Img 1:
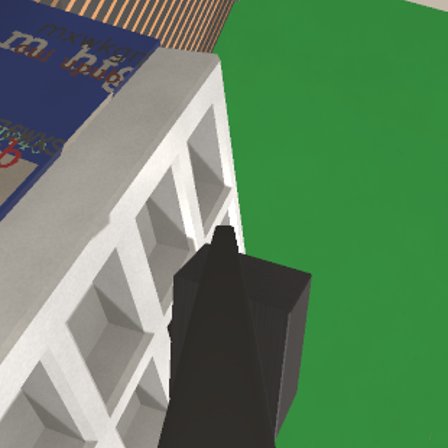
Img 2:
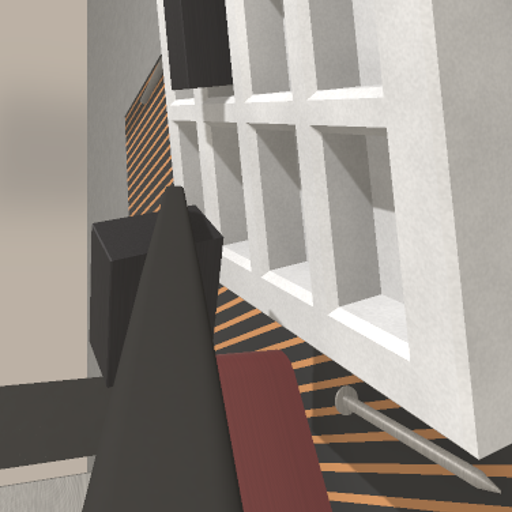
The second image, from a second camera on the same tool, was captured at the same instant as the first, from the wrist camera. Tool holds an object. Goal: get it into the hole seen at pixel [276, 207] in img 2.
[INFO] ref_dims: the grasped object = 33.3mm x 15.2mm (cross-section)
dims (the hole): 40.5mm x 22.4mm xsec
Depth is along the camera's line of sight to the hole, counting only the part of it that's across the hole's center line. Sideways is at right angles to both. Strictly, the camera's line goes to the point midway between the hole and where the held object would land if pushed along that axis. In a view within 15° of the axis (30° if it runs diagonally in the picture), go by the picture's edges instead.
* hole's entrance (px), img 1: [116, 328]
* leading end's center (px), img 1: [186, 319]
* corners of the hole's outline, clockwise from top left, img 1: [121, 245], [150, 335], [112, 407], [71, 320]
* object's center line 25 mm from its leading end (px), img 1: [286, 353]
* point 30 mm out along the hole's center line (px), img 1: [222, 360]
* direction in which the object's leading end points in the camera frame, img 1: [-0.93, -0.19, 0.33]
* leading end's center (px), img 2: [204, 278]
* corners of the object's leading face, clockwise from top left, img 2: [196, 204], [224, 236], [212, 354], [187, 314]
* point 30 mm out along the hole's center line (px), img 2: [170, 228]
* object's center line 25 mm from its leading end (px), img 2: [106, 303]
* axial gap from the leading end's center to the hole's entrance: 22.5 mm
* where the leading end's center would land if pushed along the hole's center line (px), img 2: [281, 259]
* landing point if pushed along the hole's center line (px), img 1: [104, 296]
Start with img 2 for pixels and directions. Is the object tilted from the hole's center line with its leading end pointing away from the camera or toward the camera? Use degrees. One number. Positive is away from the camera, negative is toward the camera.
3
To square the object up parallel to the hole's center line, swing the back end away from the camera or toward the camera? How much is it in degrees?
away, 3°
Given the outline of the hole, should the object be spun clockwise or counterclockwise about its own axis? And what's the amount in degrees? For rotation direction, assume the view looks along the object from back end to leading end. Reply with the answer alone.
counterclockwise, 21°
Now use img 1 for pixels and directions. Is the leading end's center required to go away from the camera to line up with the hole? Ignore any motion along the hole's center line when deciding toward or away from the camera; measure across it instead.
yes
